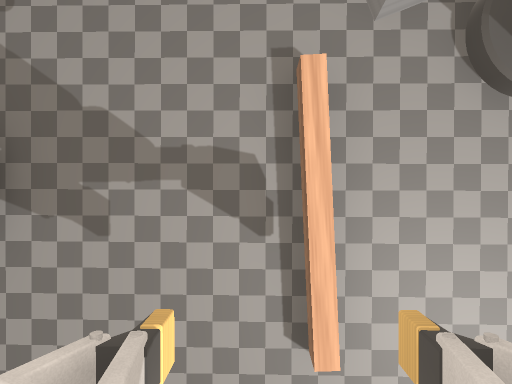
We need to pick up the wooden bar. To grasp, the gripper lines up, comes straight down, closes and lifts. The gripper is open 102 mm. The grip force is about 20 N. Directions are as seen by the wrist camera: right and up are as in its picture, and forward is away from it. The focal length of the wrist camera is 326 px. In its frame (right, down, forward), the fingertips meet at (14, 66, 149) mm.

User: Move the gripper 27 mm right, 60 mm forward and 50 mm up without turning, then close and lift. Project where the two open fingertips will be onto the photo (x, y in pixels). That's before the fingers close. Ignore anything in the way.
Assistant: (240, 217) and (400, 217)

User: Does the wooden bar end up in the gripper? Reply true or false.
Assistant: false
